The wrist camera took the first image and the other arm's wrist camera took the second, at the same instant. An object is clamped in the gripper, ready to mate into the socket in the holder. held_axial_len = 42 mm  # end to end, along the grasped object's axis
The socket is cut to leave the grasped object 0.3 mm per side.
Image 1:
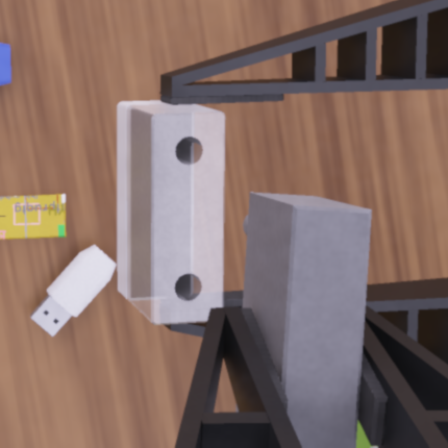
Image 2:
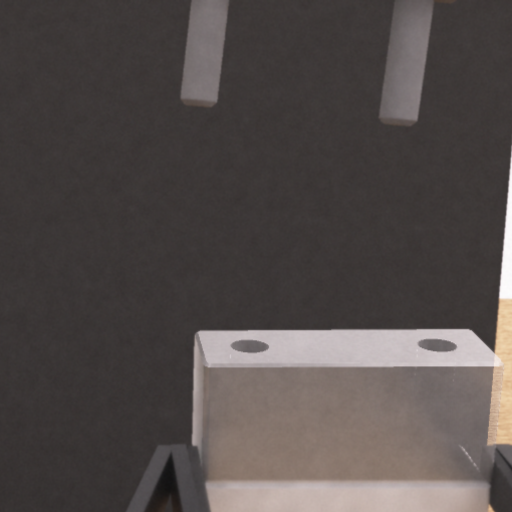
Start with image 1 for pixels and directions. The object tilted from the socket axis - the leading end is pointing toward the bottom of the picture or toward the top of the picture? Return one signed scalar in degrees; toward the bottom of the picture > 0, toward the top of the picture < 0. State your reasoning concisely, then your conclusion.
Leading end at [252, 305]
30 mm back along its center line: [298, 342]
If it were straight, that would be at [340, 367]
The difference has a component of 25.5 px toward the top of the picture
At about 7.82 px/mm, that's 25.5 / 7.82 = 3.3 mm
Its tail end leans asin(3.3 / 30) = 6° that way, so its leading end points toward the bottom of the picture
=> +6
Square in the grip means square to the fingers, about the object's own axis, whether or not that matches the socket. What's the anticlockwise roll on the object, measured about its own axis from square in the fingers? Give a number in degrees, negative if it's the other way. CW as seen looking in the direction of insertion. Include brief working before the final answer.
Across its leading end, its midline runs from [245, 399] to [258, 211]
Square in the fingers, that would run from [253, 400] to [250, 210]
So it's rolled about 4° clockwise
=> -4
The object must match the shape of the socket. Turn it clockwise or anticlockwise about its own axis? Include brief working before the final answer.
Across its leading end, its midline runs from [245, 399] to [258, 211]
Matched to the socket, that would run from [253, 400] to [250, 210]
So it's rolled about 5° clockwise
=> anticlockwise
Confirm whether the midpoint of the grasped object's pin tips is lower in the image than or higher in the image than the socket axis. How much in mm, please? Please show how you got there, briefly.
Leading end at [252, 305], socket at [188, 219]
Gap along the axis ≈ 30.0 mm
Pushed straight in, it lands at [188, 261]
Its miss has a component of 41.7 px toward the bottom of the picture
Scale that way ≈ 5.66 px/mm
Offset = 41.7 / 5.66 = 7.4 mm
=> 7.4 mm lower
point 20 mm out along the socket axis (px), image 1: [229, 243]
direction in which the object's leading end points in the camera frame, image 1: [0.03, -0.02, 1.00]
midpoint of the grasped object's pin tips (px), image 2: [296, 114]
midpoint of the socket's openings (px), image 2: [343, 345]
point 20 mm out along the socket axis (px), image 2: [352, 194]
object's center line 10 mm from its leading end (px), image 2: [307, 31]
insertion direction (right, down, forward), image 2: [0.02, 0.96, 0.30]
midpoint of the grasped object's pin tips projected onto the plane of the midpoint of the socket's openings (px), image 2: [285, 346]
